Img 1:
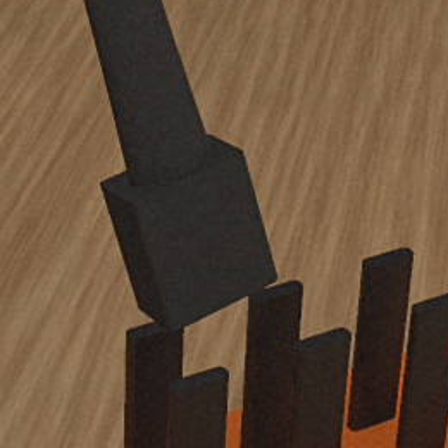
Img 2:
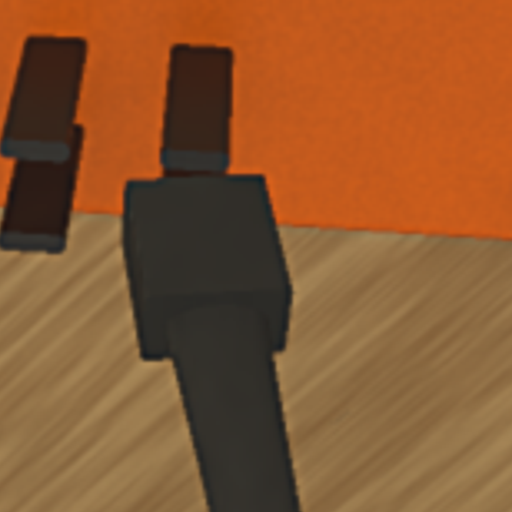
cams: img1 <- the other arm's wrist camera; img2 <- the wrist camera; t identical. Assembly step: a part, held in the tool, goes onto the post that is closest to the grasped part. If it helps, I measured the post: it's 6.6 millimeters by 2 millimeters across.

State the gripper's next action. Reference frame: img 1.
Swing the part's rear end 17° right and 8° to the near side, pivoting on its leading end. Shift the part 0.6 mm left and 1.1 mm to the far side. Then slide it straight on.
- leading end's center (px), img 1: [208, 295]
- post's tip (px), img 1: [198, 379]
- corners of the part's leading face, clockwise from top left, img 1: [137, 310], [243, 258], [281, 281], [171, 335]
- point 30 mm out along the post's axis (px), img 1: [209, 121]
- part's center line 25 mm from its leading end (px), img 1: [140, 62]
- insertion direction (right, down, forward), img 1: [-0.05, 0.88, 0.47]
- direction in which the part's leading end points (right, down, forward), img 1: [0.24, 0.91, 0.34]
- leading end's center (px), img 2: [191, 206]
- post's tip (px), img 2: [194, 160]
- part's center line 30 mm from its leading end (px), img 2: [248, 478]
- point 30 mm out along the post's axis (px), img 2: [183, 334]
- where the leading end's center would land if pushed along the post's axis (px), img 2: [195, 148]
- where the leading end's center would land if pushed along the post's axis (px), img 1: [204, 385]
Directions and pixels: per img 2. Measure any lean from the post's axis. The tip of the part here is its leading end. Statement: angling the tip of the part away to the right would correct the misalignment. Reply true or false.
true
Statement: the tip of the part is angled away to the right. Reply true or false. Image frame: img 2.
false
